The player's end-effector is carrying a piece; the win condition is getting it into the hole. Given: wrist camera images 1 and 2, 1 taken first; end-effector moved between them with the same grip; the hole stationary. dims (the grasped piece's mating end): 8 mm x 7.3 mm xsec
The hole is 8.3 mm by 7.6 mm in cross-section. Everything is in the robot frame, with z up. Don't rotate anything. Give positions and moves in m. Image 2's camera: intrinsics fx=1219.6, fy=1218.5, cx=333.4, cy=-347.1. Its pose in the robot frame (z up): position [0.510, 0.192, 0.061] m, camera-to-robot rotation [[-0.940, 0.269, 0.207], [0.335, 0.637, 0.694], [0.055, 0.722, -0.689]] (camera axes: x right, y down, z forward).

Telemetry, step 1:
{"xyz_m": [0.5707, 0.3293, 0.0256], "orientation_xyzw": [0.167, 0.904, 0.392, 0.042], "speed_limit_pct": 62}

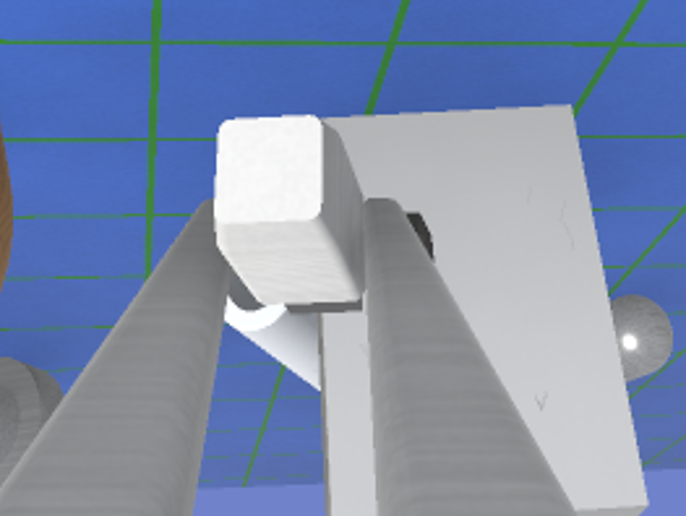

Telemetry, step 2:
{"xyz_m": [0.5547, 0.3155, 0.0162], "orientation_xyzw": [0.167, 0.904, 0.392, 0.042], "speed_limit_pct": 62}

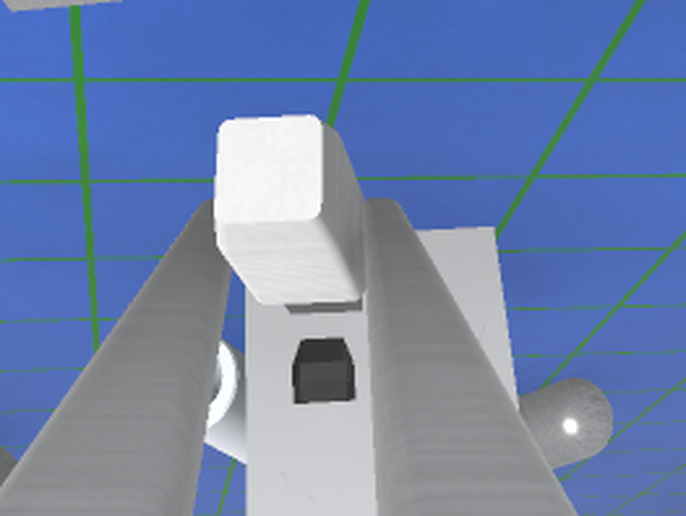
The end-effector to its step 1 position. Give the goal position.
[0.5707, 0.3293, 0.0256]
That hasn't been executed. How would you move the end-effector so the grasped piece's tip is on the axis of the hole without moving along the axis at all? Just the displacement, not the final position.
[0.0006, -0.0002, 0.0003]
